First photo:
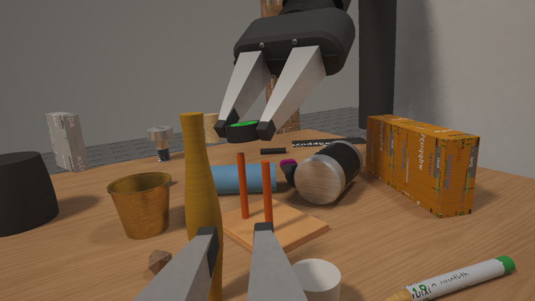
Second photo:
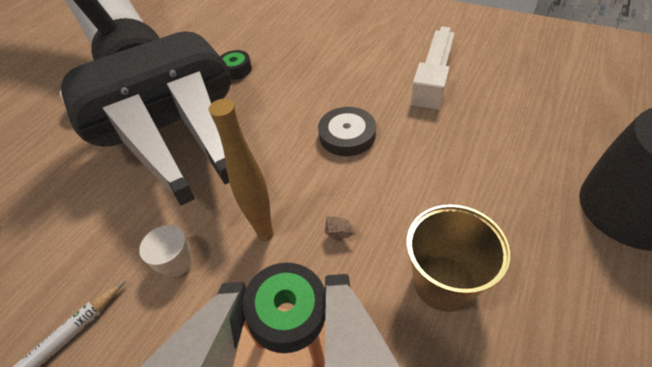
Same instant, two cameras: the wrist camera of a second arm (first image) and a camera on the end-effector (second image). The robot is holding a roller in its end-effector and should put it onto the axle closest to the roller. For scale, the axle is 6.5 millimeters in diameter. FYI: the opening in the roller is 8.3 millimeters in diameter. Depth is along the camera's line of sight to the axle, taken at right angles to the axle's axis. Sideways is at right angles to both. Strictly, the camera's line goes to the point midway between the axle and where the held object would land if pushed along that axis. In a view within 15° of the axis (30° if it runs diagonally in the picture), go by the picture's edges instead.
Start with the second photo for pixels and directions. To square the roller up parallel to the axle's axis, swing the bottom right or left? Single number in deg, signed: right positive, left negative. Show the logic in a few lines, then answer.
Bottom at [286, 313]
10 mm back along its center line: [285, 303]
If it were straight, that would be at [282, 303]
The difference has a component of 2.5 px right
At about 2.72 px/mm, that's 2.5 / 2.72 = 0.9 mm
Its top leans asin(0.9 / 10) = 5° that way, so its bottom points left
Answer: +5
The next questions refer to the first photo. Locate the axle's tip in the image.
[240, 153]
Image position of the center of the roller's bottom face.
[246, 139]
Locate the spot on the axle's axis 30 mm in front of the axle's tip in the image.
[237, 117]
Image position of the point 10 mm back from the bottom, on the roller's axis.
[244, 127]
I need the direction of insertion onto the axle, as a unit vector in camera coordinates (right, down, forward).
[0.06, 0.97, 0.25]
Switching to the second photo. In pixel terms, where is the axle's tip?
[307, 323]
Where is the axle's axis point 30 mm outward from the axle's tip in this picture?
[299, 293]
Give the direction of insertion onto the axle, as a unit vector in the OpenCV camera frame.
[0.07, 0.63, 0.78]
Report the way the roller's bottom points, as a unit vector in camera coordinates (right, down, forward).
[-0.03, 0.63, 0.78]
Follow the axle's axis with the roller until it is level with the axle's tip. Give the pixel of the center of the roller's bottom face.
[290, 324]
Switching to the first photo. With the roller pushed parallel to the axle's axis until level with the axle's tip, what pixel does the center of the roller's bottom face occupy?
[247, 154]
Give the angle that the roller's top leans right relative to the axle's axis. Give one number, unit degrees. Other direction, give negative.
-4
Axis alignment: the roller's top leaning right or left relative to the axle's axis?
left
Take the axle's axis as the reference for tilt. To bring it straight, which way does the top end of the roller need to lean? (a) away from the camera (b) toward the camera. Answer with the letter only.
b
